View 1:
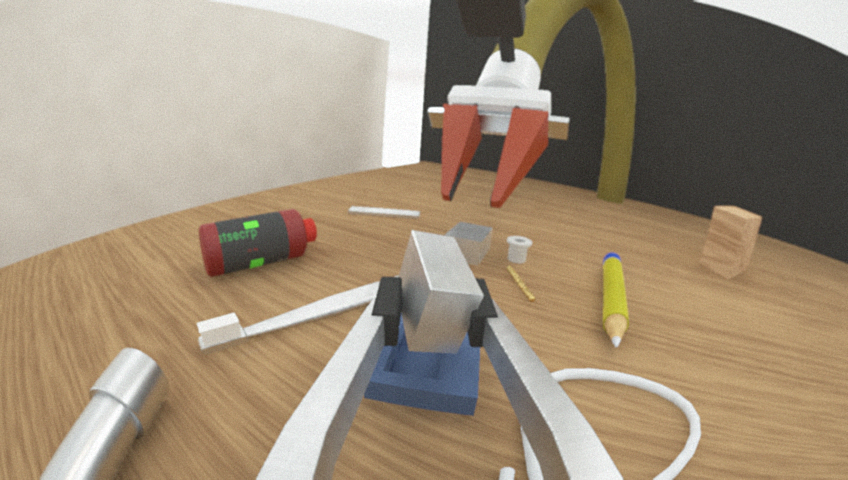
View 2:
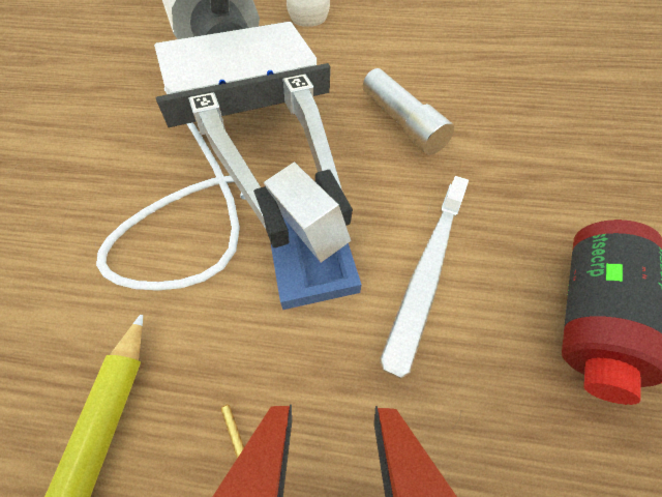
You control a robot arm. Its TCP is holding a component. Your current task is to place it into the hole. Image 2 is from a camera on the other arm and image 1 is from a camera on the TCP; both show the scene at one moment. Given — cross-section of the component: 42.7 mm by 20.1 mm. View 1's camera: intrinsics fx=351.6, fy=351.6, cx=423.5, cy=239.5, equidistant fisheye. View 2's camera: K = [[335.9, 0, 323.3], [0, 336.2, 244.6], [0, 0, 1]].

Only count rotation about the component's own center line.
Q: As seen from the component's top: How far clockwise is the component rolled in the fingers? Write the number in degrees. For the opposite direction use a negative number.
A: -11
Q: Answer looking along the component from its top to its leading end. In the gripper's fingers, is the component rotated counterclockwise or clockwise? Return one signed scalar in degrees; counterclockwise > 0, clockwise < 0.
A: 11
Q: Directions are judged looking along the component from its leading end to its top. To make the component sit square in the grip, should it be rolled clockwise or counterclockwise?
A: counterclockwise
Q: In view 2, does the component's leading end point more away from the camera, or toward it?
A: away
